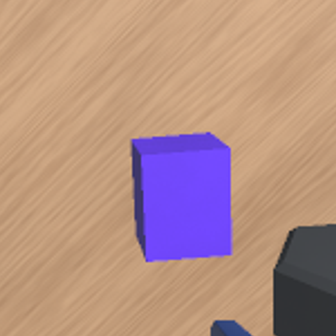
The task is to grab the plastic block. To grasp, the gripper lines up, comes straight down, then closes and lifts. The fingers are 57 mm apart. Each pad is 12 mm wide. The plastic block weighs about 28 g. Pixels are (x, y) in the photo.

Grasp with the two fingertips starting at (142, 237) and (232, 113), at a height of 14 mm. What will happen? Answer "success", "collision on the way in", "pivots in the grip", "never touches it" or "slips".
collision on the way in
